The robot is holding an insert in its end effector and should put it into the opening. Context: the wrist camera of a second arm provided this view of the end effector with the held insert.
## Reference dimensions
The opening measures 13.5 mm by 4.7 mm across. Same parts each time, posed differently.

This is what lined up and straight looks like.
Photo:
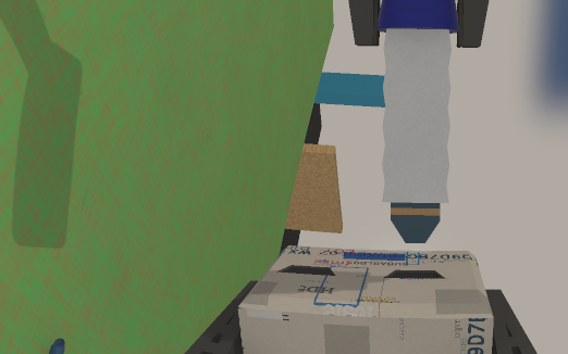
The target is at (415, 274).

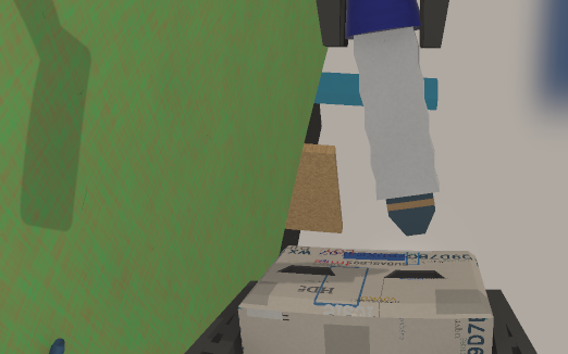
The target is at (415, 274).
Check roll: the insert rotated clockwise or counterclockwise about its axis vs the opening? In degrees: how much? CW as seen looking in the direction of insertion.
Clockwise, 1 deg
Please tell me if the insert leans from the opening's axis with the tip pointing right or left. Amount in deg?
Right, 9 deg
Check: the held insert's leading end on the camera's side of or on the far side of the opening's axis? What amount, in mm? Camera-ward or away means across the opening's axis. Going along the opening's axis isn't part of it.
Far side, 4.9 mm

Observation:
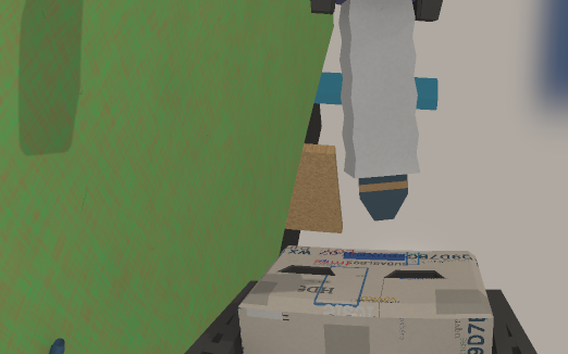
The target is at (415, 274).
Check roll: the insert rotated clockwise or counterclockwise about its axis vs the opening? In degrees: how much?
Counterclockwise, 21 deg
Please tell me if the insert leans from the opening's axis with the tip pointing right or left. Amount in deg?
Right, 3 deg
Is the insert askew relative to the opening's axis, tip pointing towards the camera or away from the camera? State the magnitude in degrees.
Towards, 1 deg
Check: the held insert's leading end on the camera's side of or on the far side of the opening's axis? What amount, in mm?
Camera's side, 3.0 mm

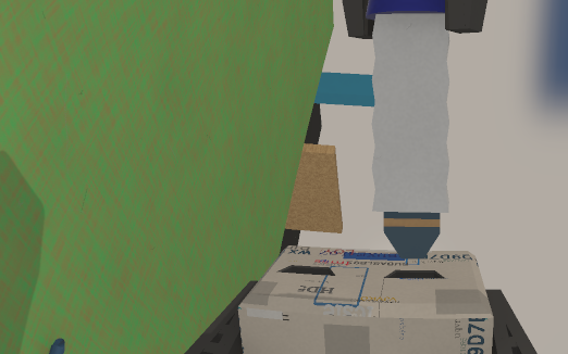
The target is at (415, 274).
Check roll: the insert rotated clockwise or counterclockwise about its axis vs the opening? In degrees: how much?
Clockwise, 3 deg
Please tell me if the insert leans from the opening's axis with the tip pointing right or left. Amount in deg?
Right, 1 deg
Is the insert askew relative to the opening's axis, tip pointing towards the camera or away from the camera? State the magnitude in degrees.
Towards, 2 deg
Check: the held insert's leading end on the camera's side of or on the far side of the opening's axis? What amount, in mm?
Camera's side, 15.6 mm

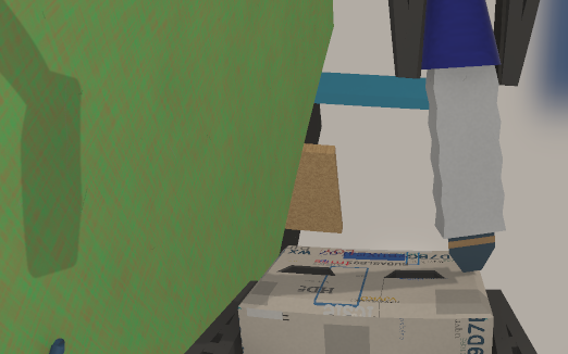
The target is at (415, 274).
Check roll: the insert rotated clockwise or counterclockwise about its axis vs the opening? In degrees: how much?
Counterclockwise, 9 deg
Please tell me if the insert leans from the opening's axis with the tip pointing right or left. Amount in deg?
Right, 5 deg
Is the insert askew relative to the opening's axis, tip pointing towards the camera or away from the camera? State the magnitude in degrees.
Away, 1 deg
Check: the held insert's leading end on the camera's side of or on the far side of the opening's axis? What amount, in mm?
Far side, 2.6 mm

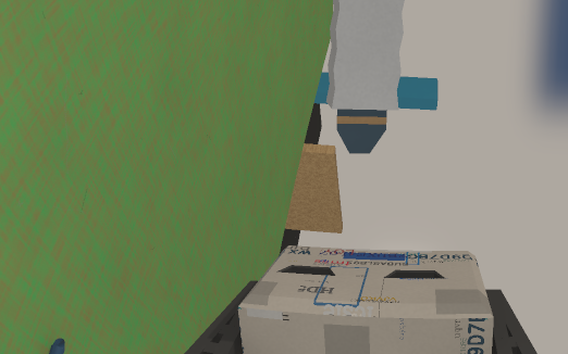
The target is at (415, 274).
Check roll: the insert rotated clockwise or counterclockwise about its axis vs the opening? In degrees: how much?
Counterclockwise, 17 deg
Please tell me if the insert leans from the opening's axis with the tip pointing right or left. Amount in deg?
Left, 2 deg
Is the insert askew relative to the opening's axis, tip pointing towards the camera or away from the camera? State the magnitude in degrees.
Away, 5 deg

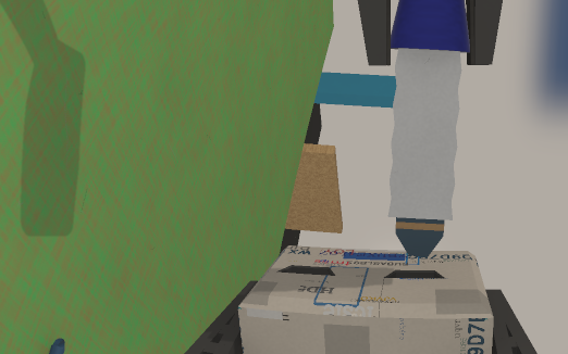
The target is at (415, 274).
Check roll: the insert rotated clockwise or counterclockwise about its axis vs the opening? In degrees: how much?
Clockwise, 1 deg
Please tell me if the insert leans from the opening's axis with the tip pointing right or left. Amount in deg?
Left, 2 deg
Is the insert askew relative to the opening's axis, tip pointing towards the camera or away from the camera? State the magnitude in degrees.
Away, 1 deg
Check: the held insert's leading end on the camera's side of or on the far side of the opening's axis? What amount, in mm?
Far side, 2.7 mm

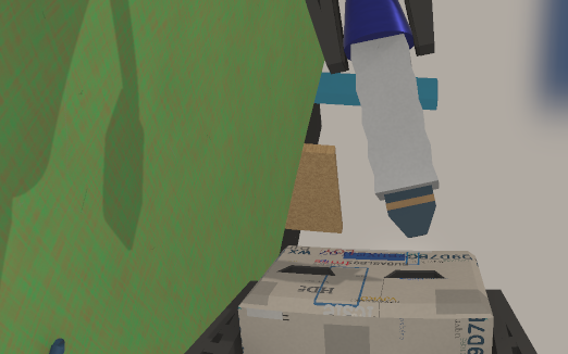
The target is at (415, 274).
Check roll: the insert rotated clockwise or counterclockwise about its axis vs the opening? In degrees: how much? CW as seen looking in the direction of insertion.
0 deg
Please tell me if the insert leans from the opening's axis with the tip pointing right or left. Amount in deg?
Right, 12 deg
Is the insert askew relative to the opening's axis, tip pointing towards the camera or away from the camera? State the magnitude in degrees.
Towards, 23 deg
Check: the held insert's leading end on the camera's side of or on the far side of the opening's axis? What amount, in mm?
Camera's side, 1.6 mm
